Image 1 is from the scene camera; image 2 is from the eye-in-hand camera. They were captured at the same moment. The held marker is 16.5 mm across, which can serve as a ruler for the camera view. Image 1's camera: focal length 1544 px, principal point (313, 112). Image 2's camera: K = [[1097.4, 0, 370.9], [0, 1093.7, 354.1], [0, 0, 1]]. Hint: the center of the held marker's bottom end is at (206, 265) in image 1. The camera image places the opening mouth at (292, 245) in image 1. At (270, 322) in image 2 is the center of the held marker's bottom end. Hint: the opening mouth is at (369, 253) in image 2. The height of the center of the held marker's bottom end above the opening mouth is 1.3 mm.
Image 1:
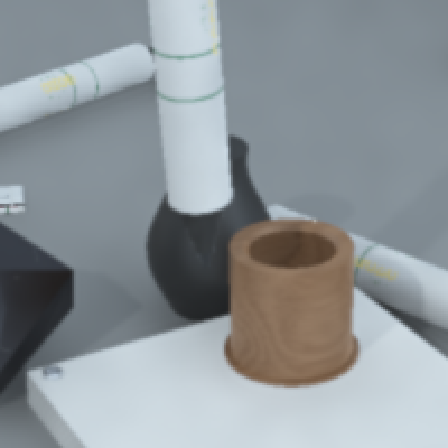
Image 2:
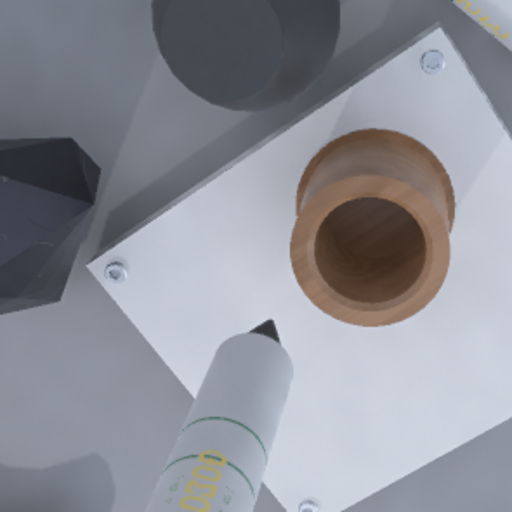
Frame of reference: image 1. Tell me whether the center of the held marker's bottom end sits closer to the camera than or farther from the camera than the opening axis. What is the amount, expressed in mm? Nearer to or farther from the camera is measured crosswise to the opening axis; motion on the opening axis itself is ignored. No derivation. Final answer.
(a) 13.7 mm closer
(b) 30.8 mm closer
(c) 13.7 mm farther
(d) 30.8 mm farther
a
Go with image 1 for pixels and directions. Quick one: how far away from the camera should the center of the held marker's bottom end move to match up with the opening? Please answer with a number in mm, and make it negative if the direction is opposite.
+13.7
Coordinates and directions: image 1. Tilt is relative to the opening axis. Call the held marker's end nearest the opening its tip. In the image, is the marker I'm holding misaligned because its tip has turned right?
Yes
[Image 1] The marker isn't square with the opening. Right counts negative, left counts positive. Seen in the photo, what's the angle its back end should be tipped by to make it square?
-3°
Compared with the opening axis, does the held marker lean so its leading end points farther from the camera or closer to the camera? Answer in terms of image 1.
farther
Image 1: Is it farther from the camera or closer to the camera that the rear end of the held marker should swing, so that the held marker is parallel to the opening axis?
farther
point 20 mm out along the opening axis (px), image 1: (292, 179)
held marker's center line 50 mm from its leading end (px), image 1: (190, 95)
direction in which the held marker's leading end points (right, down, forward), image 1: [0.05, 0.90, 0.44]
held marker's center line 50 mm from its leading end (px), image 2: (223, 449)
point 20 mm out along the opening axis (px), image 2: (365, 287)
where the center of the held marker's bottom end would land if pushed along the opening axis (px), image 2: (271, 320)
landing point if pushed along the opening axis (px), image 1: (206, 269)
